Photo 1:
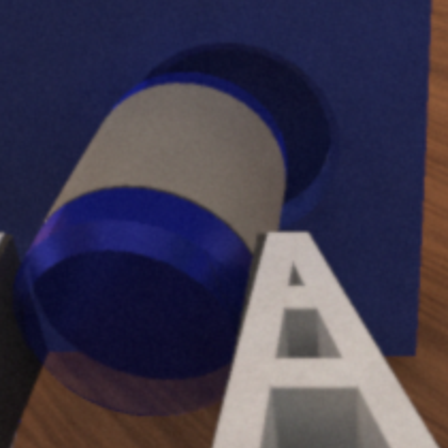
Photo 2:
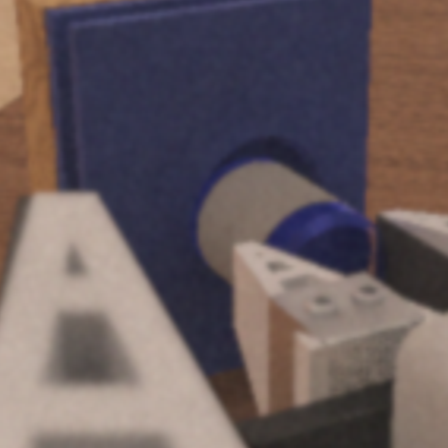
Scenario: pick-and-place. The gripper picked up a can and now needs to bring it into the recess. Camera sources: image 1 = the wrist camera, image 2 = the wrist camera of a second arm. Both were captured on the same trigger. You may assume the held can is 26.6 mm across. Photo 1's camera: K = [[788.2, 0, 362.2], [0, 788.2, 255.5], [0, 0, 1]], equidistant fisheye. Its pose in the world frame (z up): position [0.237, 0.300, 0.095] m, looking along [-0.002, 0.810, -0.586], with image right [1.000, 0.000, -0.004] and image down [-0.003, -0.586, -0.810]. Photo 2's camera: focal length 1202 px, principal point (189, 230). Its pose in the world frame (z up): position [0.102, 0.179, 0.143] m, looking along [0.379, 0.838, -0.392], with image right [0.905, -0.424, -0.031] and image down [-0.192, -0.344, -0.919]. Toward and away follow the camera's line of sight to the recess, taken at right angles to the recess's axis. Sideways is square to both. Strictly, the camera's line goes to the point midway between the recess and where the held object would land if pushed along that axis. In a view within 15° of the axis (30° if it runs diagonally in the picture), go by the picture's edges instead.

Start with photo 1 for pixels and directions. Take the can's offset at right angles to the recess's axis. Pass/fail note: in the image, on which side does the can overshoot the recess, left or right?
Left
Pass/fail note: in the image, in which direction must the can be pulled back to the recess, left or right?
Right
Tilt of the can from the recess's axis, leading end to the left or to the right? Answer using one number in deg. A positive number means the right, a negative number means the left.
0
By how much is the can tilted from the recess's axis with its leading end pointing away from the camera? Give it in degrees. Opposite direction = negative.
0
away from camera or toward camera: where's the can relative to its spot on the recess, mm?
away from camera, 3 mm
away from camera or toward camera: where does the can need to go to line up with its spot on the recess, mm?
toward camera, 3 mm
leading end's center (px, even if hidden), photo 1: (194, 153)
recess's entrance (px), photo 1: (230, 145)
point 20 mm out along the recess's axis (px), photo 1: (206, 225)
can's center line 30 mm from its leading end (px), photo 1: (147, 284)
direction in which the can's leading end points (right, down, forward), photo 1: [0.00, -0.59, 0.81]
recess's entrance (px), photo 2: (261, 203)
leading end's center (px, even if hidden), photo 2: (241, 212)
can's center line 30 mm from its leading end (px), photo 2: (311, 262)
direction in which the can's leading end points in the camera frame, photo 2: [-0.42, -0.34, 0.84]
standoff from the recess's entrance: 0.0 cm
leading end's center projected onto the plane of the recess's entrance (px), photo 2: (241, 212)
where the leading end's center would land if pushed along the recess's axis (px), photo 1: (195, 152)
